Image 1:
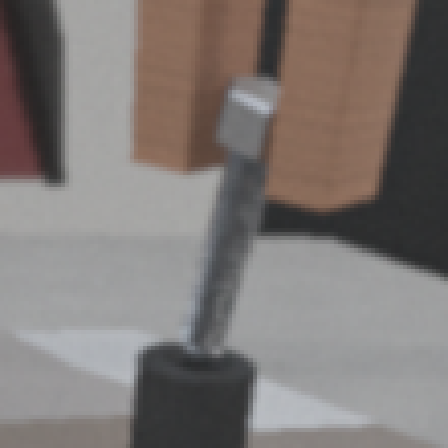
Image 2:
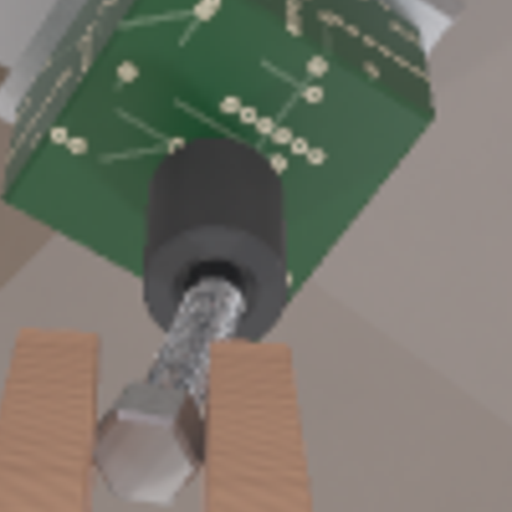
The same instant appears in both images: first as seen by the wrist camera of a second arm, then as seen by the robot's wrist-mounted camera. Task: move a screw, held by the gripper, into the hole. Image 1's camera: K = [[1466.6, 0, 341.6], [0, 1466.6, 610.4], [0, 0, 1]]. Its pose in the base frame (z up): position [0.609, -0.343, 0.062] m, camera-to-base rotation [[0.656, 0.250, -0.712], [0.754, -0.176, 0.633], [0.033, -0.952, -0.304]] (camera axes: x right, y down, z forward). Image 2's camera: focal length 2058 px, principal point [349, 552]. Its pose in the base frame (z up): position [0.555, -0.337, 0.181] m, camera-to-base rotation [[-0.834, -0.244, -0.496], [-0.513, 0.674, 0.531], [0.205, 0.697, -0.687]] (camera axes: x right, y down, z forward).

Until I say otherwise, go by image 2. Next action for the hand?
Tilt the screw's rear end 11° to the right and 5° further from the camera, pivoting on its leading end. Then push it straight in.

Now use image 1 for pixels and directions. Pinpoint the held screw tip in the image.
[199, 344]

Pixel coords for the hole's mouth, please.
[198, 359]

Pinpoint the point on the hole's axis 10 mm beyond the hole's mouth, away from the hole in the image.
[208, 266]

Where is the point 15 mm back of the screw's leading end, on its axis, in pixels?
[236, 212]

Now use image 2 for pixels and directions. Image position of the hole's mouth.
[215, 292]

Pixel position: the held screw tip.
[215, 302]

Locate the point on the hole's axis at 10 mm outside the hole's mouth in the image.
[214, 355]

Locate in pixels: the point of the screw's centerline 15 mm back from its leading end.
[177, 384]

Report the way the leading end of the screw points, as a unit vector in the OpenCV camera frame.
[0.15, -0.54, 0.83]

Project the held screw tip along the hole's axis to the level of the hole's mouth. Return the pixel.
[215, 292]

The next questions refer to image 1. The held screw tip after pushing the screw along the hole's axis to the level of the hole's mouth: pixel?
[198, 359]

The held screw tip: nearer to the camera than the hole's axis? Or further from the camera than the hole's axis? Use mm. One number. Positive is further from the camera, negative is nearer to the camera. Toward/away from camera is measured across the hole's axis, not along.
0.0
